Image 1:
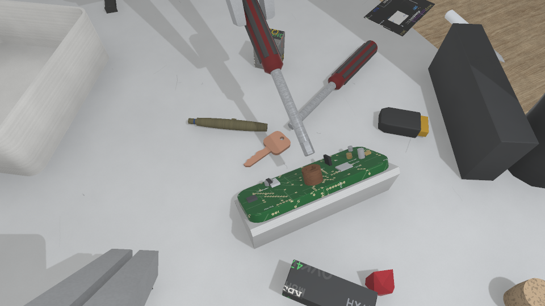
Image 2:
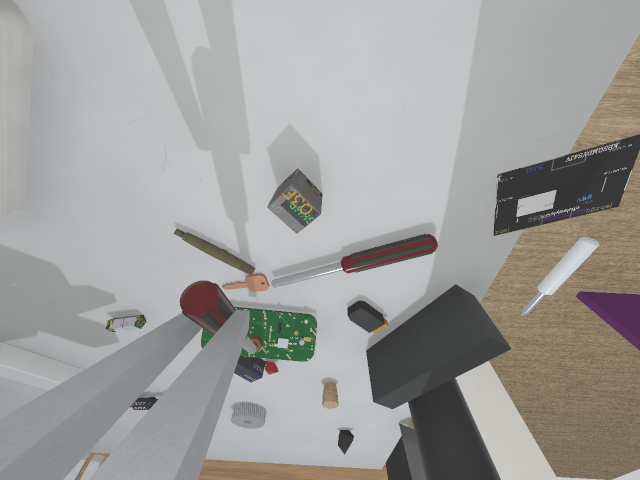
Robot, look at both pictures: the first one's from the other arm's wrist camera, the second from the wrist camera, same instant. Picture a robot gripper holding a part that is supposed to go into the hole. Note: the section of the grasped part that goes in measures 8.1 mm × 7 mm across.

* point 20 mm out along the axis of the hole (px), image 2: (248, 353)
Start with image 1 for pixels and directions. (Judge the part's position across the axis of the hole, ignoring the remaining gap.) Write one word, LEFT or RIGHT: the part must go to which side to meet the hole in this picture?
LEFT
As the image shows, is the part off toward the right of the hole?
Yes
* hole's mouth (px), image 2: (253, 346)
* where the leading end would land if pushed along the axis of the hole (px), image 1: (313, 167)
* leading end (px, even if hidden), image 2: (253, 349)
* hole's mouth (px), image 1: (310, 168)
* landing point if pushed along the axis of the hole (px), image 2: (255, 346)
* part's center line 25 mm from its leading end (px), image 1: (297, 123)
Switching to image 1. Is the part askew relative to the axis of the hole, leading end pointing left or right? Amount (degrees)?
9° right
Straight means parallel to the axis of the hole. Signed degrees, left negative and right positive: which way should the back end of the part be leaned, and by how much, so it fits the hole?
+9°
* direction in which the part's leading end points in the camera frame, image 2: [-0.08, 0.55, 0.83]
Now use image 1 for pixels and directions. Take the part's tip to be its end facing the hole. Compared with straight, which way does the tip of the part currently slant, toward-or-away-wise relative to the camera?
Toward the camera
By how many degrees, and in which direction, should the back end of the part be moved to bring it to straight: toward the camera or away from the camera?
25°, toward the camera
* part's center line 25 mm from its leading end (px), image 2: (248, 345)
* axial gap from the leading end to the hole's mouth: 10 mm
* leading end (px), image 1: (310, 154)
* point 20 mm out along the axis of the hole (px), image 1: (304, 143)
